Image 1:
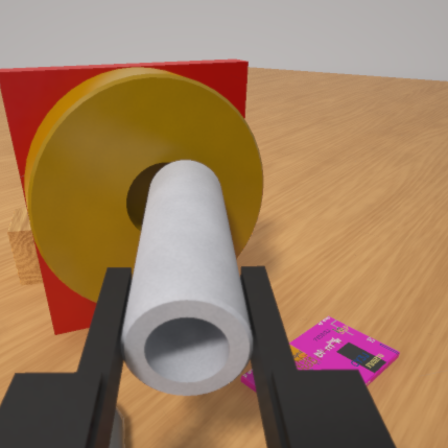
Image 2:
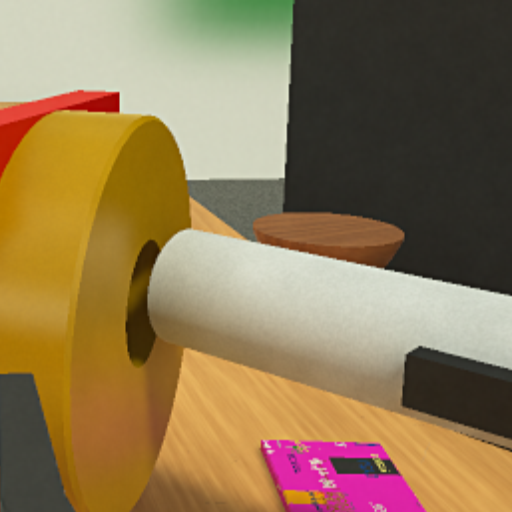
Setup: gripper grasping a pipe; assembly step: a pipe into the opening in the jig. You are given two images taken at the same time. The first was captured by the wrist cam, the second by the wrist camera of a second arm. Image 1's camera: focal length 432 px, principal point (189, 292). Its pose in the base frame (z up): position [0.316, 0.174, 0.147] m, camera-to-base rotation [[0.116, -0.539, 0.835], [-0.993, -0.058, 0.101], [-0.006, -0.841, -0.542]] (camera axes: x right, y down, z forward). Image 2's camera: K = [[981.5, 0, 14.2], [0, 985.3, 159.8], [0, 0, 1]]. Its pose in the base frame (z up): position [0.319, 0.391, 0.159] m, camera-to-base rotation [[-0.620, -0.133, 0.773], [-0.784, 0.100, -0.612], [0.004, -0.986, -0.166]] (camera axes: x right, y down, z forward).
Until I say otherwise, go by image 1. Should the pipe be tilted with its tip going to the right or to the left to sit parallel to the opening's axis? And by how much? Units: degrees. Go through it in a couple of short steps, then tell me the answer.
Tip at (185, 196)
50 mm back along its center line: (186, 251)
If it were straight, that would be at (237, 246)
The difference has a component of 48.1 px to the left
At about 2.81 px/mm, that's 48.1 / 2.81 = 17.1 mm
Its back end leans asin(17.1 / 50) = 20° that way, so its tip points to the right
Answer: Left, 20°
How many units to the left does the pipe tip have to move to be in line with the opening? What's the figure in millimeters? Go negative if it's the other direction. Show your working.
Tip at (185, 196), opening at (164, 201)
Gap along the axis ≈ 8.0 mm
Pushed straight in, it lands at (179, 190)
Its miss has a component of 15.3 px to the right
Scale that way ≈ 2.17 px/mm
Offset = 15.3 / 2.17 = 7.1 mm
Answer: 7.1
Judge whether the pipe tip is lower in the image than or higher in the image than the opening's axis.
Higher
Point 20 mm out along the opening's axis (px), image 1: (179, 218)
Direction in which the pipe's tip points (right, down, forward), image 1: [-0.01, -0.55, 0.84]
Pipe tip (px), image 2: (182, 285)
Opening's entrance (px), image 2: (145, 303)
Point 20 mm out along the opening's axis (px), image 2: (220, 313)
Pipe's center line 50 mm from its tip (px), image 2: (359, 331)
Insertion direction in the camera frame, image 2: [-0.91, -0.07, 0.41]
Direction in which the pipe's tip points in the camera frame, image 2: [-0.71, -0.13, 0.69]
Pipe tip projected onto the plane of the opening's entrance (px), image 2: (153, 282)
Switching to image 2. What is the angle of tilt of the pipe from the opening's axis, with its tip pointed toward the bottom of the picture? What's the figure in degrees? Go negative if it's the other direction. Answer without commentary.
-6
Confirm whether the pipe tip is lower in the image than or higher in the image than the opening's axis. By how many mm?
Higher, 5.8 mm
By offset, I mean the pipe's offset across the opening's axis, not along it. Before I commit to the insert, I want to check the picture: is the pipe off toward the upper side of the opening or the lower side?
It's off toward the upper side in the picture.
